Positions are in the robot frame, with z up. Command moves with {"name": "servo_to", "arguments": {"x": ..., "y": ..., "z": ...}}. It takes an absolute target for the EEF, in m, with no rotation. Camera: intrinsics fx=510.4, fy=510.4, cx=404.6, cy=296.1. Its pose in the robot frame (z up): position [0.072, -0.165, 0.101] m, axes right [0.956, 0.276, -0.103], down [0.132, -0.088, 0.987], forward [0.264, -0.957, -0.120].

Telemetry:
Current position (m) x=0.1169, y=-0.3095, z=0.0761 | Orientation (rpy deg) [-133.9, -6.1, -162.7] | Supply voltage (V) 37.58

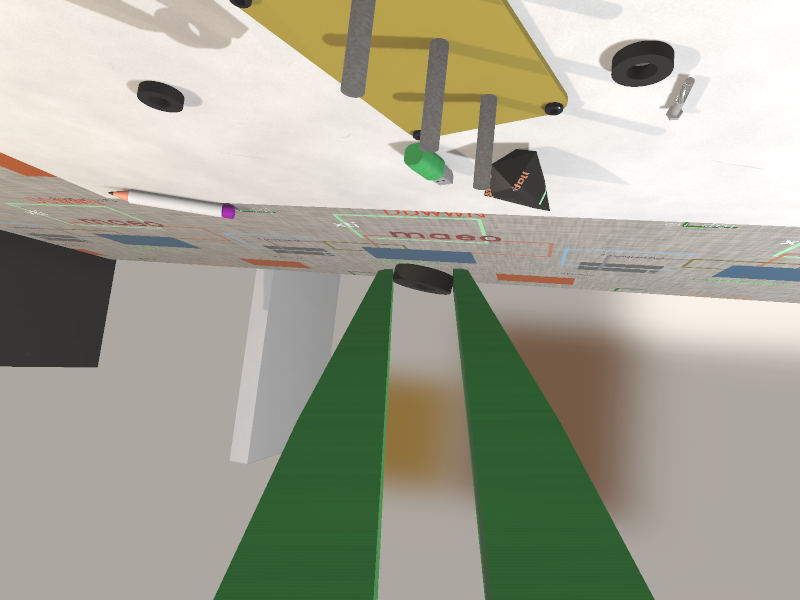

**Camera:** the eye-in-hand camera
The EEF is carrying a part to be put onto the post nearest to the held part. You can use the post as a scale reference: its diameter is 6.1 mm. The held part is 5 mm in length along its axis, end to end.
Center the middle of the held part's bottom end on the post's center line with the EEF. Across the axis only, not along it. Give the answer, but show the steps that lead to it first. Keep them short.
Now at x=0.1169, y=-0.3095, z=0.0761
Move by x=-0.0027, y=0.0003, z=0.0000
x: 0.1169 - 0.0027 = 0.1142
y: -0.3095 + 0.0003 = -0.3092
z: 0.0761 + 0.0000 = 0.0761
Answer: {"name": "servo_to", "arguments": {"x": 0.1142, "y": -0.3092, "z": 0.0761}}

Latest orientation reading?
[-133.9, -6.1, -162.7]
